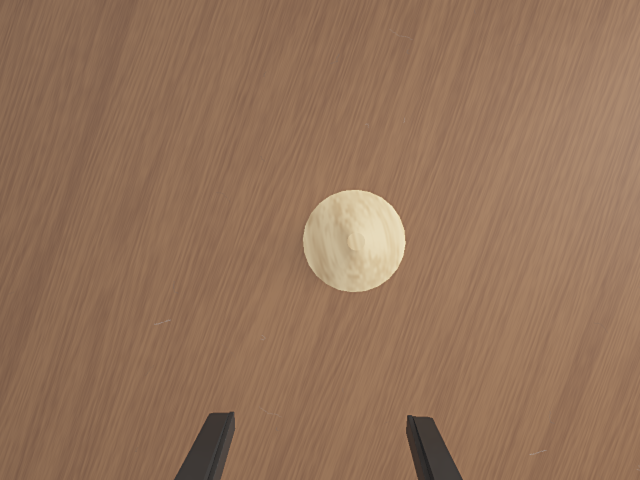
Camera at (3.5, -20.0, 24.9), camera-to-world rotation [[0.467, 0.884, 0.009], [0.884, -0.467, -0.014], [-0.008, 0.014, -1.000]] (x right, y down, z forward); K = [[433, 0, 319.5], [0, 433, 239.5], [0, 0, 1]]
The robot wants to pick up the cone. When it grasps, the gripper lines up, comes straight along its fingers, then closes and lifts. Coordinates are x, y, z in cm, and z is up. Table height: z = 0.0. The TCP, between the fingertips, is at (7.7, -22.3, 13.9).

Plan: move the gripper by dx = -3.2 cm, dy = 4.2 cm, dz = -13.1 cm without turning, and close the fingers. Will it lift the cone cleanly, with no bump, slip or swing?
No.

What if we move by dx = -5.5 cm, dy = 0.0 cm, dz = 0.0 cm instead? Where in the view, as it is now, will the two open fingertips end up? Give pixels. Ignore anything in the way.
(135, 231) and (306, 234)

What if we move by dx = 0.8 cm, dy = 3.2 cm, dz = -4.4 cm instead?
(348, 346) and (471, 348)

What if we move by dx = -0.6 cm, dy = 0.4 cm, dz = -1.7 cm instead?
(249, 371) and (398, 374)
